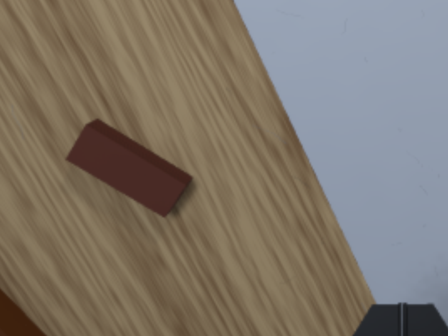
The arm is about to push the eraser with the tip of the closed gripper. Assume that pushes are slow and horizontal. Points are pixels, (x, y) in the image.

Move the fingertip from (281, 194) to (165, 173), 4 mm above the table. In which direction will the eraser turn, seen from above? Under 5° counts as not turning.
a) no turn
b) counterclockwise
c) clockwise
a
